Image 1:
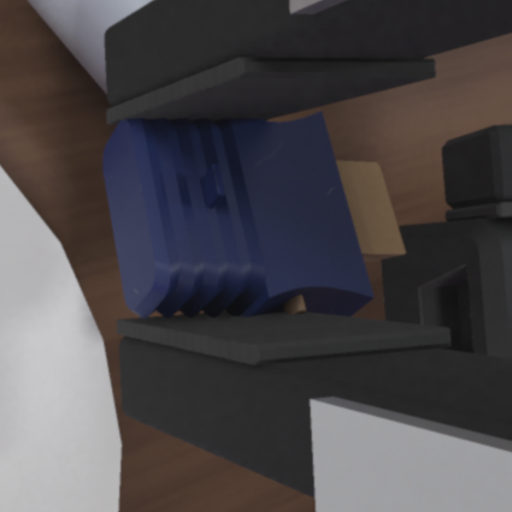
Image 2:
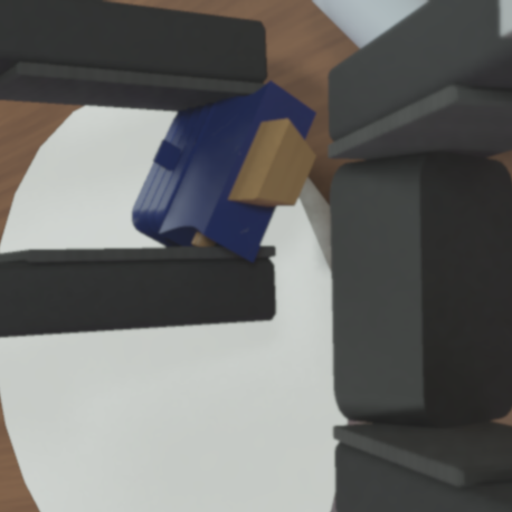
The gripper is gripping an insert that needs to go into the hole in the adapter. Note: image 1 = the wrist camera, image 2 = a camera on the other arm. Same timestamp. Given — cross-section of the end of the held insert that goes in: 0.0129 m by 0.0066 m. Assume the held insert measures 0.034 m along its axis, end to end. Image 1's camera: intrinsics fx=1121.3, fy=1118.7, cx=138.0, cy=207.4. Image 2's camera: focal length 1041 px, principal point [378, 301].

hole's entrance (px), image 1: [445, 324]
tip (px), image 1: [379, 220]
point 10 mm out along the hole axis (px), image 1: [391, 330]
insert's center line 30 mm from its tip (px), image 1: [159, 213]
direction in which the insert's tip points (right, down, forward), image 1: [0.93, 0.03, 0.38]
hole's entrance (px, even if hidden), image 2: [362, 265]
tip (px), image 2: [290, 169]
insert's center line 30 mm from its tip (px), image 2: [188, 176]
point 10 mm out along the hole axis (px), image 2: [309, 267]
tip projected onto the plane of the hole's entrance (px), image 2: [354, 161]
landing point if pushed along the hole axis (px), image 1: [445, 216]
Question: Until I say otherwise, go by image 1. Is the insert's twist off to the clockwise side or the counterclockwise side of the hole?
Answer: counterclockwise
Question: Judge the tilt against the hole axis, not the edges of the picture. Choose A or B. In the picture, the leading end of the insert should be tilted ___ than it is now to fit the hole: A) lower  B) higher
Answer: B
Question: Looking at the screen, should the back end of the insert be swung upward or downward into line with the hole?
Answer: downward
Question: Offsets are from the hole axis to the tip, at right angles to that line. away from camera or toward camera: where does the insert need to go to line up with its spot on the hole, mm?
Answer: away from camera, 2.0 mm
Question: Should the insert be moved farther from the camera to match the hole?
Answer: Yes
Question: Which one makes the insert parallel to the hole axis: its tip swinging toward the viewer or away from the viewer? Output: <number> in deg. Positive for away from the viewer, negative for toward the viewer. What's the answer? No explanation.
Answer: +11
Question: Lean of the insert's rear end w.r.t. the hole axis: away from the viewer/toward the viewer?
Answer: away
